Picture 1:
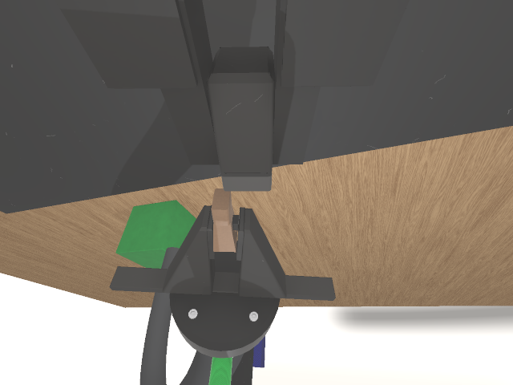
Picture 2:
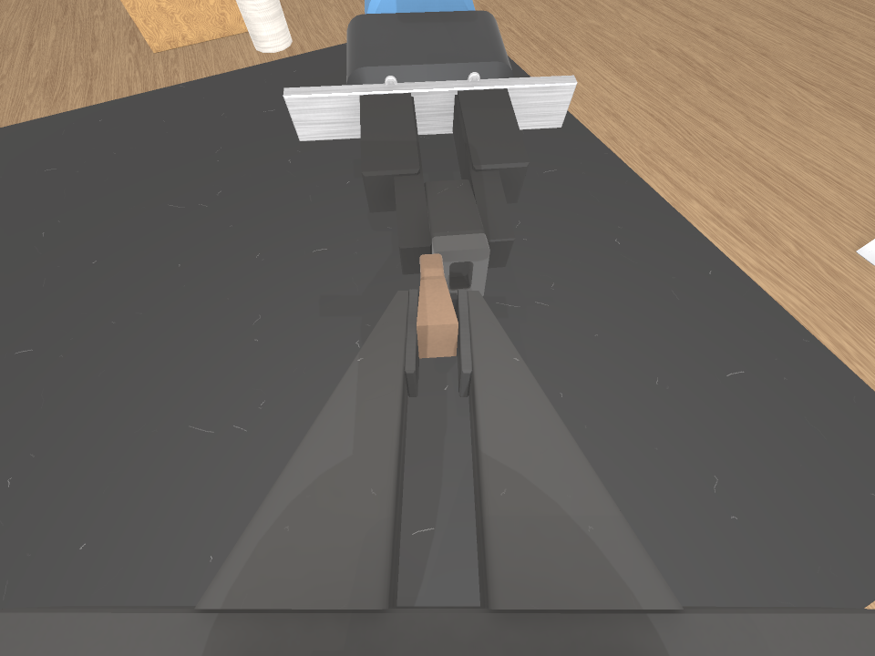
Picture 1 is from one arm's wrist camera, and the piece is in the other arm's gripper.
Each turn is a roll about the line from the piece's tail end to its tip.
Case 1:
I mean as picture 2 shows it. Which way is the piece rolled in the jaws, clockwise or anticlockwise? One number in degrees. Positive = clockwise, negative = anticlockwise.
0
